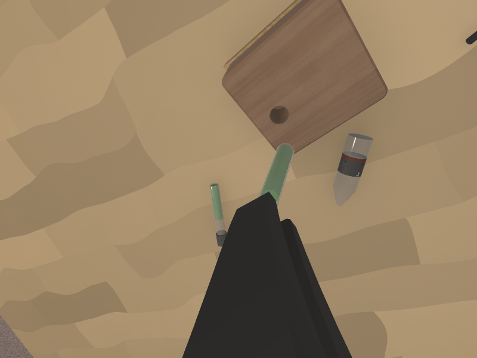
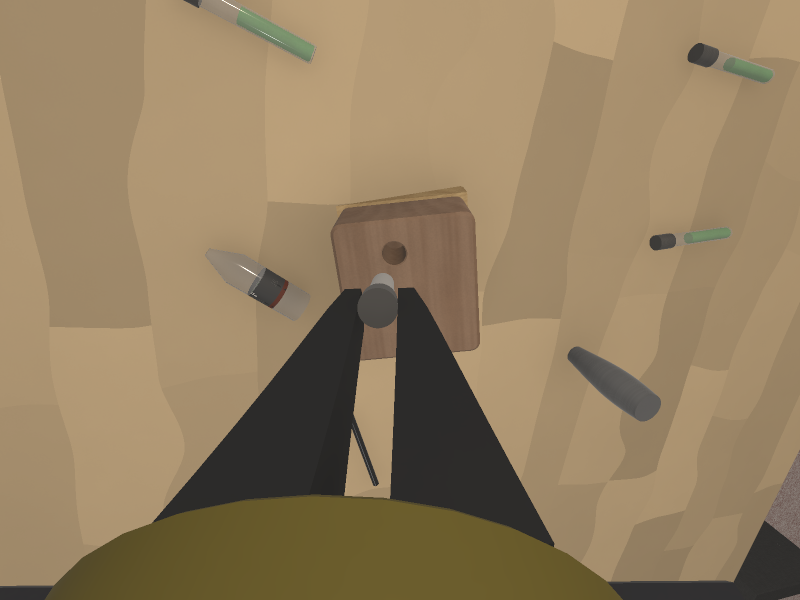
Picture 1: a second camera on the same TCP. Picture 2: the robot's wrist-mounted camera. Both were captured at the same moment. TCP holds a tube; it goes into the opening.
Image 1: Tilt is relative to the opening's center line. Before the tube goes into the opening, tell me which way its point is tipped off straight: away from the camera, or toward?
Toward

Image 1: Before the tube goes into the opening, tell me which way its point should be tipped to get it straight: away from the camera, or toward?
Away

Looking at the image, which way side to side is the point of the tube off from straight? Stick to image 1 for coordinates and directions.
Right

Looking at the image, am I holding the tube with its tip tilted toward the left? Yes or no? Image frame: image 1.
No

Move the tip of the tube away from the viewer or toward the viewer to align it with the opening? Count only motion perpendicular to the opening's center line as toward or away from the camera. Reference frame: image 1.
Toward

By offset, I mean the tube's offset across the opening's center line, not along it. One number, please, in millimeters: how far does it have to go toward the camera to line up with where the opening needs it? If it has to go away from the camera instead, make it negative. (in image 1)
+3.5 mm

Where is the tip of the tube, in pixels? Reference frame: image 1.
[285, 149]

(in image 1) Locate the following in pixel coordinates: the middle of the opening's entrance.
[279, 115]

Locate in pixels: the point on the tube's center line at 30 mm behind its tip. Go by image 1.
[272, 188]

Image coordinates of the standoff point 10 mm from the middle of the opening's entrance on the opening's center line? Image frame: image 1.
[280, 121]

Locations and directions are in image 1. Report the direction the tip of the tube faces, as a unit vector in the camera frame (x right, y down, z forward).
[0.32, -0.63, 0.71]

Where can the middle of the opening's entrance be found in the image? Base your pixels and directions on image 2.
[394, 253]

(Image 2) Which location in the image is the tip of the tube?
[383, 283]

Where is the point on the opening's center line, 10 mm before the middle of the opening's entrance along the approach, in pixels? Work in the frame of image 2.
[393, 260]

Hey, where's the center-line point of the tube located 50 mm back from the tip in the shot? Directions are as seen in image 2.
[379, 301]

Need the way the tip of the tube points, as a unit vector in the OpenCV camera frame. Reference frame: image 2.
[-0.02, -0.14, 0.99]

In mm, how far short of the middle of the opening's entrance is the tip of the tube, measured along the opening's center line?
40.1 mm

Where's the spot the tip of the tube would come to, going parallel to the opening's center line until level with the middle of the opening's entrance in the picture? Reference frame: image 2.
[386, 253]

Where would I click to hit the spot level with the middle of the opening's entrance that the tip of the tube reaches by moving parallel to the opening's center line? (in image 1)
[282, 120]

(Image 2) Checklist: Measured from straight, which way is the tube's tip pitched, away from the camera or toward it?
The tip is pitched 16° away from the camera.

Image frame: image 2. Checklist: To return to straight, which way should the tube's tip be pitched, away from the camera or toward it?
The tip should be pitched 16° toward the camera.
